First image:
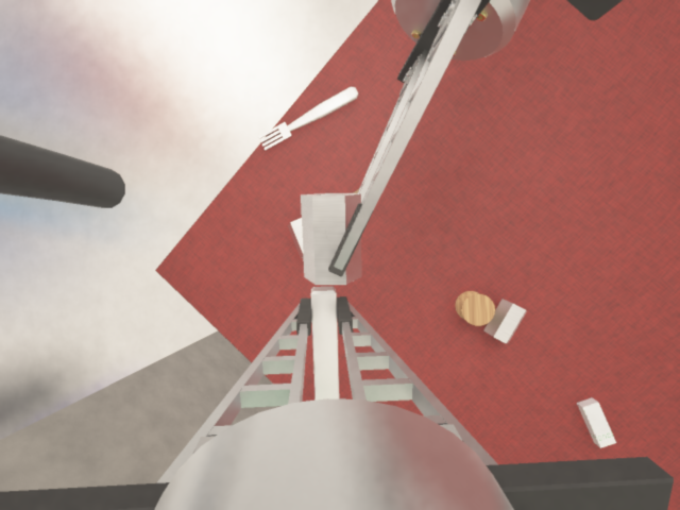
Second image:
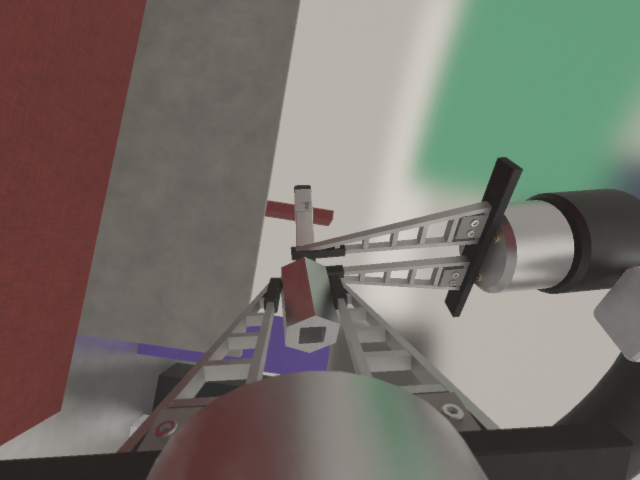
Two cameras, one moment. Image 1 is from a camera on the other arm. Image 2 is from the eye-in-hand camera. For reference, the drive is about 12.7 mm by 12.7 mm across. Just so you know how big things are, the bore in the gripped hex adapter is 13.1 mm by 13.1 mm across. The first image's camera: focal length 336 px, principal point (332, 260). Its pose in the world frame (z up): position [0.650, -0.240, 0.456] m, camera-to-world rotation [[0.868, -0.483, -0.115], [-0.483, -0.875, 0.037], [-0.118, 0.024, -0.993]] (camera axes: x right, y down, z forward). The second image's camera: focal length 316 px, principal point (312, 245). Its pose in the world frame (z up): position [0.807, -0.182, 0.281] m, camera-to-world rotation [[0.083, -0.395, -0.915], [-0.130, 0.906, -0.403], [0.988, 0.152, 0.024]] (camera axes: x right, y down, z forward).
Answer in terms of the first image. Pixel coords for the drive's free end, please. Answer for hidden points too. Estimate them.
(323, 288)

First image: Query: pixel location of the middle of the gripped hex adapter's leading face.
(332, 277)

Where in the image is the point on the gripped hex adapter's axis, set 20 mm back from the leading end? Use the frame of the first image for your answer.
(331, 239)

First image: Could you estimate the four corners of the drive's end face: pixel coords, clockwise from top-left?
(313, 286), (333, 286), (334, 290), (312, 291)

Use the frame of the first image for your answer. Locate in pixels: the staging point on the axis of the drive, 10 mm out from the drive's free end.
(322, 269)

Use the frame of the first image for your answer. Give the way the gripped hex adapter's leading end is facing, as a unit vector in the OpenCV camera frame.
[0.02, 0.97, 0.24]

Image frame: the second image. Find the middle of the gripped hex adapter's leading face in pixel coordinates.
(302, 275)

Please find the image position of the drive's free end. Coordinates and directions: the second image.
(307, 275)

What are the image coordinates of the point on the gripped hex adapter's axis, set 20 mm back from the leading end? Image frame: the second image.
(306, 300)

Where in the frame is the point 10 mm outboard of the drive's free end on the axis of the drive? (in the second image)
(307, 287)

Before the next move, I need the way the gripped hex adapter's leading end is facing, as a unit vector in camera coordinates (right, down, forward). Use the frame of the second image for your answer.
[-0.14, -0.62, 0.77]

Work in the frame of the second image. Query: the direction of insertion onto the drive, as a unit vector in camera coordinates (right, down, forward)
[-0.05, -0.63, 0.78]

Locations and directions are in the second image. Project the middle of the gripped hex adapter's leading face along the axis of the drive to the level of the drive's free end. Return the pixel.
(302, 269)

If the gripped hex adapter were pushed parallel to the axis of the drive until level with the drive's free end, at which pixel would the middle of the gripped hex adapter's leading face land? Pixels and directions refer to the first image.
(333, 287)

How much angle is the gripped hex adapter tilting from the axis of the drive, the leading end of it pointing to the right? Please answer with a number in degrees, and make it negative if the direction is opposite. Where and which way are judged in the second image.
-5.2

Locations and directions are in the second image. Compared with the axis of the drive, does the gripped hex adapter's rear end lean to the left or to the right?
right

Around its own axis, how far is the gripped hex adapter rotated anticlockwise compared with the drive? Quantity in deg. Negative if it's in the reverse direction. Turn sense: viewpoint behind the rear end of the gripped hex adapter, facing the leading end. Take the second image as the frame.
-6.4

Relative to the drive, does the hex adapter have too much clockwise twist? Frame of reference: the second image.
Yes.

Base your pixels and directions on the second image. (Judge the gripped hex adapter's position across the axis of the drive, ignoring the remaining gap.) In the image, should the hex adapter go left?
No

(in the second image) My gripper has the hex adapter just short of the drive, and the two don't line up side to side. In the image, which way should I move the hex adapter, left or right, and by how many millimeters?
Right, 2.8 mm

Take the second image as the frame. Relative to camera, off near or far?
Near

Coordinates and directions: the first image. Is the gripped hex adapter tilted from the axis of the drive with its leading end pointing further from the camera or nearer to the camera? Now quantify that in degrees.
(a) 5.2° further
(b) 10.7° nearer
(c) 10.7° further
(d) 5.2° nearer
a

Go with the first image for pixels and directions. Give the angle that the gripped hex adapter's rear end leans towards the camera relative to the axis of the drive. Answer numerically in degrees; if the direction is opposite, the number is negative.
5.2
